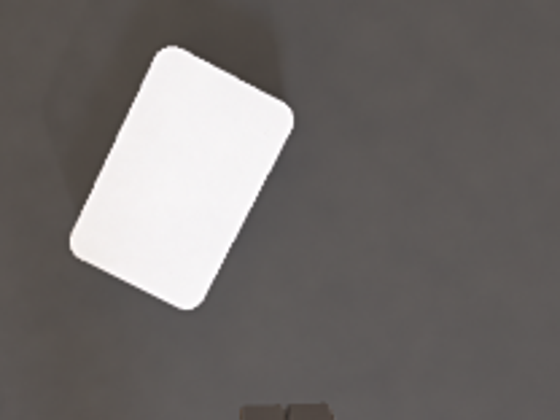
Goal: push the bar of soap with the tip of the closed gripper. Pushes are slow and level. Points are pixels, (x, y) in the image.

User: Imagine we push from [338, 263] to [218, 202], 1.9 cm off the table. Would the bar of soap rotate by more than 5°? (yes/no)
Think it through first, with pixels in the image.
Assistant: In the image, it goes mostly left.
The center of mass is at [181, 180].
The push's line passes through the center of mass.
Pushing left, through the center of mass, slides it with almost no turn.
Answer: no
